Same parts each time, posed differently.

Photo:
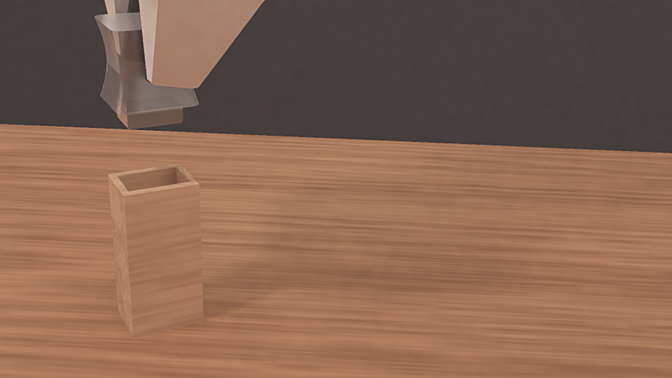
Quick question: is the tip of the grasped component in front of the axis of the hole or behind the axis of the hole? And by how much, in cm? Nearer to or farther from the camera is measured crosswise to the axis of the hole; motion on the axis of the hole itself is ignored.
0.0 cm

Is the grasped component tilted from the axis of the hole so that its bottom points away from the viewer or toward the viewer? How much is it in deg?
0.0 degrees

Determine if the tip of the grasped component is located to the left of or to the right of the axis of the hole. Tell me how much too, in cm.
0.0 cm

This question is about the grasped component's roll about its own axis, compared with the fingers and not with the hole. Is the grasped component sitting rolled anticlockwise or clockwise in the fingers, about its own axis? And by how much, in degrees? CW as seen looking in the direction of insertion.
0.0 degrees
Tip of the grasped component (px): (150, 120)

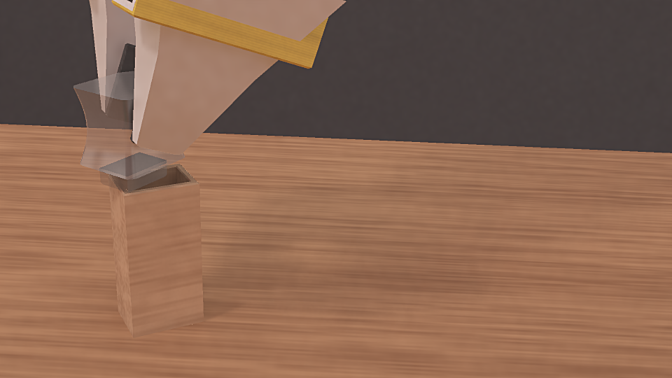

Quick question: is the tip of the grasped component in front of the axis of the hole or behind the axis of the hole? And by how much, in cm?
In front, 0.1 cm

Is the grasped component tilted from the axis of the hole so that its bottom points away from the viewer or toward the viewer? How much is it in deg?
0.0 degrees

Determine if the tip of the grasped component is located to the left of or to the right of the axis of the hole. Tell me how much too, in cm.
Left, 0.5 cm

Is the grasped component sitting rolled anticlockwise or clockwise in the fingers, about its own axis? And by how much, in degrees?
Anticlockwise, 29.6 degrees
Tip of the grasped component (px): (134, 180)

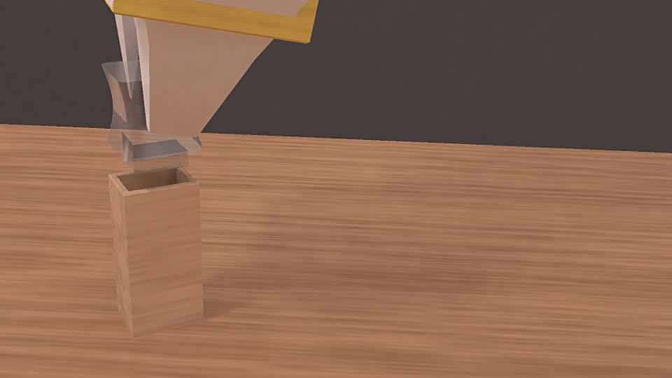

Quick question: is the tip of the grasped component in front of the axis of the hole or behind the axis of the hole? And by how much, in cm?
0.0 cm

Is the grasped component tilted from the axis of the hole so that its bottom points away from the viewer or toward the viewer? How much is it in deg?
0.0 degrees

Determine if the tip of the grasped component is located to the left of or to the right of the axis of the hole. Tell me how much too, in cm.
Right, 0.1 cm

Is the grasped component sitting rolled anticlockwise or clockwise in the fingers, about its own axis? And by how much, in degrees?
Anticlockwise, 6.8 degrees
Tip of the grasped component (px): (155, 165)
